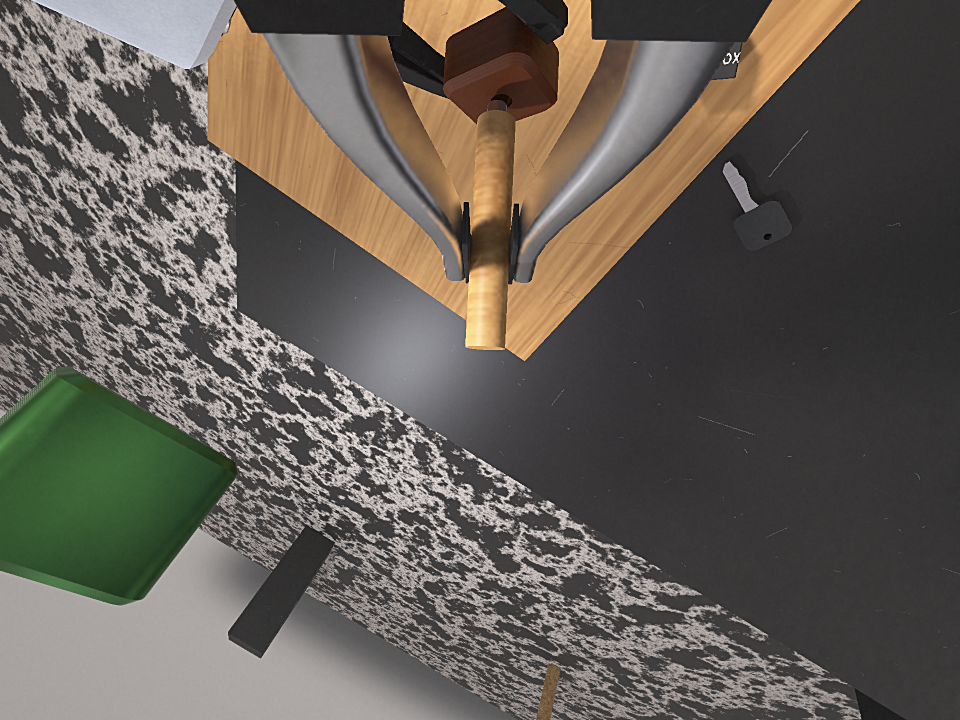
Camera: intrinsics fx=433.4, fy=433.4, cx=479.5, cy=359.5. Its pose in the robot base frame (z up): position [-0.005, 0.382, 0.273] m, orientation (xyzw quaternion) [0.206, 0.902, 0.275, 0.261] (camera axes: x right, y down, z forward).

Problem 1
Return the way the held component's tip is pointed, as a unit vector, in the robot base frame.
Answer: [-0.23, -0.71, -0.67]
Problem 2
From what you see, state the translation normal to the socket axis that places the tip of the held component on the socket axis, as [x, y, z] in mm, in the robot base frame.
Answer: [-0.7, 0.9, -0.8]
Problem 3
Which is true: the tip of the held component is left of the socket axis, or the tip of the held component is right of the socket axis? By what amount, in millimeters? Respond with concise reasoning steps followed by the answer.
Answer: Tip at (497, 106), socket at (501, 101)
Gap along the axis ≈ 1.9 mm
Pushed straight in, it lands at (497, 100)
Its miss has a component of 4.2 px left
Scale that way ≈ 3.27 px/mm
Offset = 4.2 / 3.27 = 1.3 mm
So: 1.3 mm left
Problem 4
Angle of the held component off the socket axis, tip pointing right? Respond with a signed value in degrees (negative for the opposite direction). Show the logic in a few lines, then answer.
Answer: Tip at (497, 106)
50 mm back along its center line: (489, 267)
If it were straight, that would be at (489, 267)
The difference has a component of 0.4 px left
At about 3.36 px/mm, that's 0.4 / 3.36 = 0.1 mm
Its tail end leans asin(0.1 / 50) = 0° that way
So: 0
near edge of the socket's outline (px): (502, 94)
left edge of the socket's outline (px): (491, 101)
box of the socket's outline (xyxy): [491, 94, 512, 108]
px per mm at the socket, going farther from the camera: 2.2
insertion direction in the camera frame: [0.05, -1.00, 0.07]
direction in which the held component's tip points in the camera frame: [0.05, -1.00, 0.06]
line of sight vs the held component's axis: 56 degrees
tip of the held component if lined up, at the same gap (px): (501, 107)
